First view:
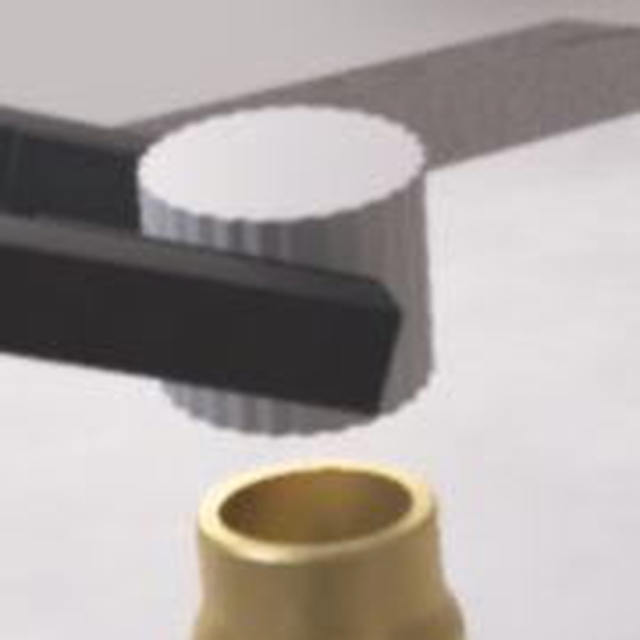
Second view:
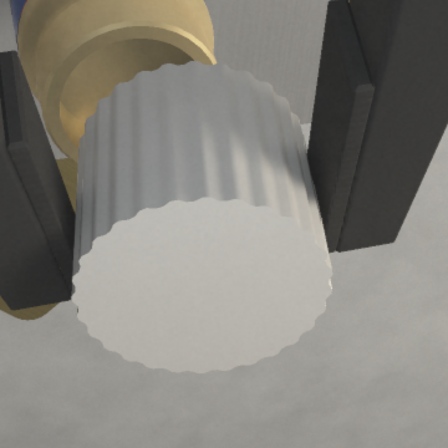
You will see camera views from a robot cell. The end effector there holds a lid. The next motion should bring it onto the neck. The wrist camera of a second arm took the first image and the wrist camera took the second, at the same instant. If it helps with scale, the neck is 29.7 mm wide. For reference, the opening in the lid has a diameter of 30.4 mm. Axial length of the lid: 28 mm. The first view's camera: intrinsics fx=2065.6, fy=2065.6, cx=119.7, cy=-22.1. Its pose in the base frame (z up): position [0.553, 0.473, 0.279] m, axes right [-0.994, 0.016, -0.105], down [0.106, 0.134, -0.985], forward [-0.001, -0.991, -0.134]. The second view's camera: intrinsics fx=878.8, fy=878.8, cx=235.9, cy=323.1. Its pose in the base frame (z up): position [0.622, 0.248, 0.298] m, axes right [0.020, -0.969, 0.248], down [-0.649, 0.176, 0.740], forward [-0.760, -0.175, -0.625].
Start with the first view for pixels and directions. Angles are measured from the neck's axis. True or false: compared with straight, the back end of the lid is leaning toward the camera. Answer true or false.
true
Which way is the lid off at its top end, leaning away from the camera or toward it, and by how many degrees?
Toward the camera, 10°
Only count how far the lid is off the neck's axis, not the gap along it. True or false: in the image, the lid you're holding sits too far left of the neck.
True
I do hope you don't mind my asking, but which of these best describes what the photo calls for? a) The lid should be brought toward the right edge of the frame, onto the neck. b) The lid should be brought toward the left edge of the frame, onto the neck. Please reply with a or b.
a
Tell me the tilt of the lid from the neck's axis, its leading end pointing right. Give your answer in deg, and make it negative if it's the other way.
-1
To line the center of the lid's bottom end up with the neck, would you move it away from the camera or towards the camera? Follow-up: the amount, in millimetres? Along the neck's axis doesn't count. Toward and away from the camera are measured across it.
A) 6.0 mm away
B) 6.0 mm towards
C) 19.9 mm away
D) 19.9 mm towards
B
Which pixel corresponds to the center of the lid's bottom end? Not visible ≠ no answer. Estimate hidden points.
x=295, y=366
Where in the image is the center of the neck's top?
x=314, y=504
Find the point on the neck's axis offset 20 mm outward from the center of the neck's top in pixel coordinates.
x=299, y=346
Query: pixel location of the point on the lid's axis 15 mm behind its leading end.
x=287, y=256
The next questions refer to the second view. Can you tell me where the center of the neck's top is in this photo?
x=135, y=106
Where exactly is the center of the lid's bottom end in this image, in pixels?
x=192, y=159
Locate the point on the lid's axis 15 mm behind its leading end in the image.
x=198, y=228
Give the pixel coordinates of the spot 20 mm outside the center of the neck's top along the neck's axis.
x=159, y=185
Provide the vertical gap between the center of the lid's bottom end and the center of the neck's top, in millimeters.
15.5
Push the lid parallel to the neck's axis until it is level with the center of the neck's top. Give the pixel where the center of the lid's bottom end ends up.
x=172, y=100
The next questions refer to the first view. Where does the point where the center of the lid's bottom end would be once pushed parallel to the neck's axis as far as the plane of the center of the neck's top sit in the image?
x=307, y=486
